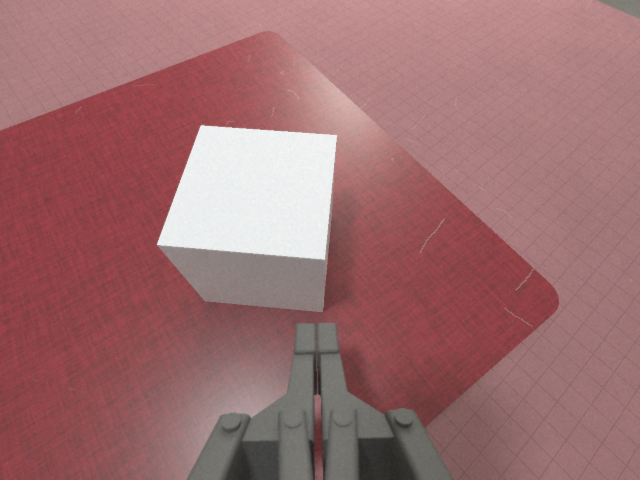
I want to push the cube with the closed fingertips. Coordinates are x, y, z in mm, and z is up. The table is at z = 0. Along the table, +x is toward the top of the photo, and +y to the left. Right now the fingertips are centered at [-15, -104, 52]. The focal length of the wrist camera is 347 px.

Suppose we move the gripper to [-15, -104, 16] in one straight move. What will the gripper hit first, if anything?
Nothing
